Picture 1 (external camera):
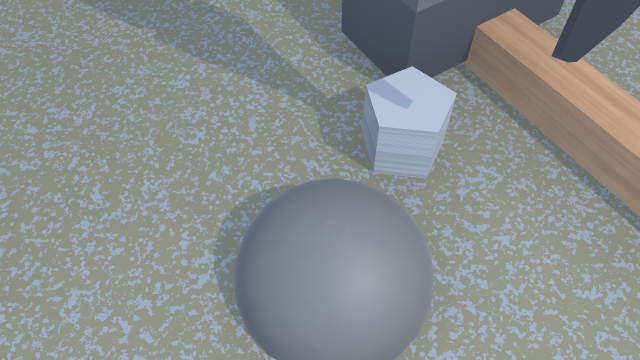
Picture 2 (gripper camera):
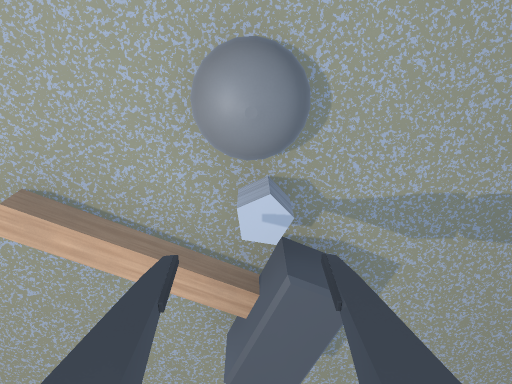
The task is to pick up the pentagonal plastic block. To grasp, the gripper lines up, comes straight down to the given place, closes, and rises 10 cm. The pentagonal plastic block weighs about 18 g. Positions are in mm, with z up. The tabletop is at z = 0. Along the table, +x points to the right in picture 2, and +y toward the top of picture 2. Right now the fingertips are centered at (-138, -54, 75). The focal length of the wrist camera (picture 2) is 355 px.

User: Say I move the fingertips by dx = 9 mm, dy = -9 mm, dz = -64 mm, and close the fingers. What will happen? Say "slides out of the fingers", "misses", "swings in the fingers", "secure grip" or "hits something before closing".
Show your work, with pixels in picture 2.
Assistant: Open fingertips: (213, 210) and (315, 209)
Their height above the table: 11 mm
Way in: clear.
The fingers overlap it by 17 mm from their tips.
Width at the pads: 30 mm
Once gripped, the pads press on it about 20° from head-on.
Weight: about 18 g
Center of mass: (263, 210), 2 mm horizontally from the middle of where it's gripped
The pads can hold that.
Answer: secure grip
